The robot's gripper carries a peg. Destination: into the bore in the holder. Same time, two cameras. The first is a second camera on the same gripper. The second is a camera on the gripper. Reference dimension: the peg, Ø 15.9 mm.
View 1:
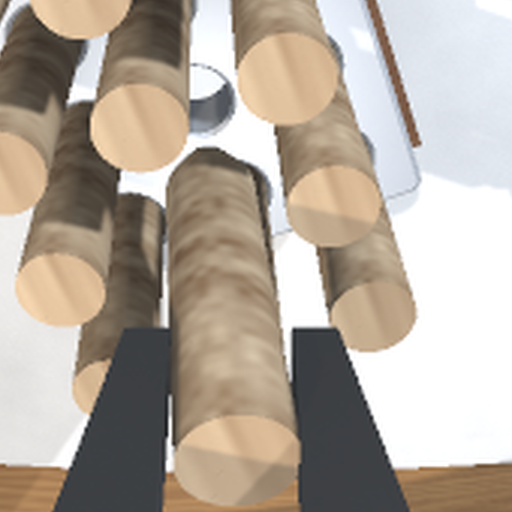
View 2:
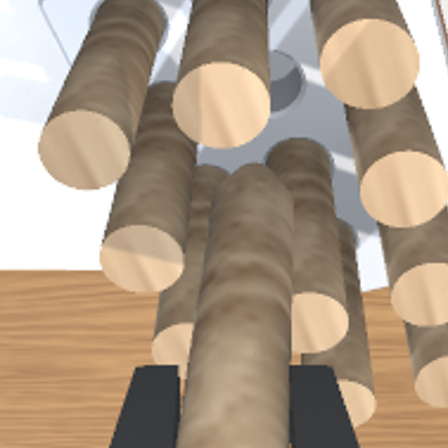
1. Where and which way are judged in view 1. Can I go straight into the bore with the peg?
Not yet. Tilt the peg's rear end 2° to the left, pivoting on its leading end. Move the peg 2.7 mm to the left and 4.5 mm further from the camera. Then guide it straight in.
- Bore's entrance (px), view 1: [194, 102]
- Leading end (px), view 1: [207, 166]
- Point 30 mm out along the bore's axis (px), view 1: [193, 168]
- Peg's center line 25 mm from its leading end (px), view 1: [215, 236]
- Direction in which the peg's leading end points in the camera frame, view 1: [-0.06, -0.34, 0.94]
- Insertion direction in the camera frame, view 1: [-0.02, -0.35, 0.94]
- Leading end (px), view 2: [254, 180]
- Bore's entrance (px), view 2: [267, 84]
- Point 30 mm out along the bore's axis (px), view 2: [268, 144]
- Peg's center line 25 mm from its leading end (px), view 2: [248, 255]
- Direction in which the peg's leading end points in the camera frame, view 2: [0.07, -0.75, 0.65]
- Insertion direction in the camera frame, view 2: [0.04, -0.74, 0.67]
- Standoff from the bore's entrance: 37.3 mm
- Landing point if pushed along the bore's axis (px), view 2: [255, 100]
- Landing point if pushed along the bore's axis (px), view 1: [206, 84]
